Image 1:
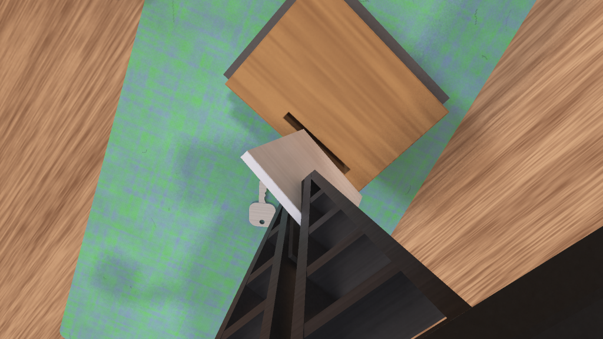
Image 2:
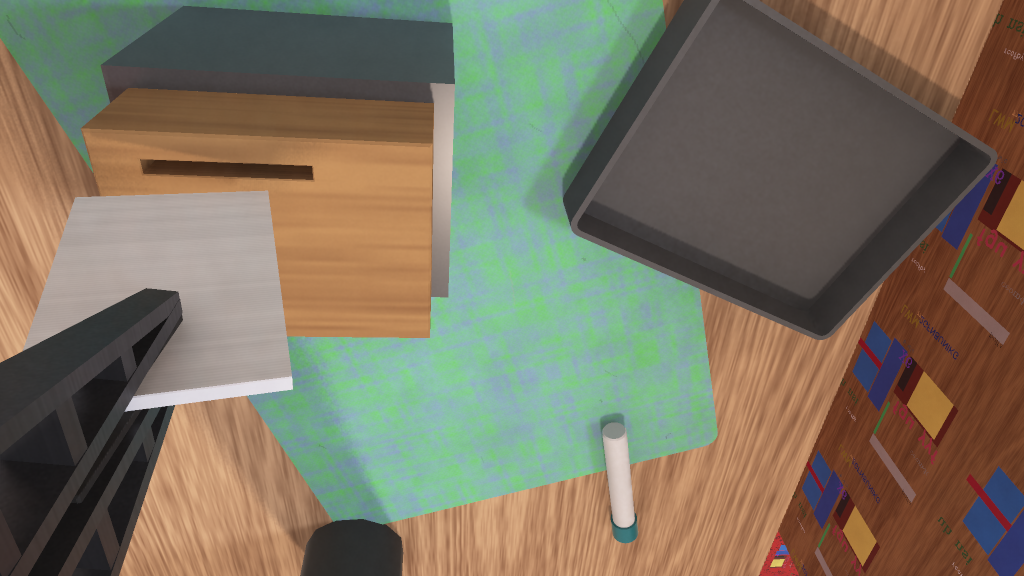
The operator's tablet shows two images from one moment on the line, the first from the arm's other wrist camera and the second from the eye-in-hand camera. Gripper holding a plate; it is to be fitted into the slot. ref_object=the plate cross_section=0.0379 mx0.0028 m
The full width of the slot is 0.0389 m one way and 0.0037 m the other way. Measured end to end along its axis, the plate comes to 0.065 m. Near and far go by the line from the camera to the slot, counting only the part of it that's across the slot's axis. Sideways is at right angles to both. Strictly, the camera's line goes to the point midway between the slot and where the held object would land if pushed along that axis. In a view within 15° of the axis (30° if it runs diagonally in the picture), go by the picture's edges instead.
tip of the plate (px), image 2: (176, 199)
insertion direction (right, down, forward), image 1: [0.06, -0.38, 0.92]
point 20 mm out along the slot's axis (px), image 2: (203, 210)
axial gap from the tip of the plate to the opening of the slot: 13.6 mm
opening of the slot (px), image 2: (228, 170)
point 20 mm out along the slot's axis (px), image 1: (315, 159)
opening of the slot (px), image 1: (317, 144)
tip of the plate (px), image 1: (330, 164)
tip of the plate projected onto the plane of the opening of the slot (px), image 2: (195, 172)
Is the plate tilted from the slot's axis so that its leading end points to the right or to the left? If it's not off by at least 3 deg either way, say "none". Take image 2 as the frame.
left
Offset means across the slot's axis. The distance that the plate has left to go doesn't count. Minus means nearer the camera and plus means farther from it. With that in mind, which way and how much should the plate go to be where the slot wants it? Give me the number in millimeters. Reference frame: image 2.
-5.2 mm
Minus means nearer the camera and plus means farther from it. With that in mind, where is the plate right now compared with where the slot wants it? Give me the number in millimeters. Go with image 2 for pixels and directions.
+5.2 mm
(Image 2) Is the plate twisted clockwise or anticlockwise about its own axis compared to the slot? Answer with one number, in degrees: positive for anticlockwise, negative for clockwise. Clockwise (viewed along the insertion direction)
-3
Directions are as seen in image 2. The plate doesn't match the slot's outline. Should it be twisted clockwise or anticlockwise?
anticlockwise
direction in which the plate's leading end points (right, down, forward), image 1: [0.24, -0.19, 0.95]
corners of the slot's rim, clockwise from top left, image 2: (139, 159), (311, 166), (313, 180), (142, 174)
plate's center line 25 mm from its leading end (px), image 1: (318, 176)
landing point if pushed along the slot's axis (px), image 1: (330, 153)
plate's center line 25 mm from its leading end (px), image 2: (171, 258)
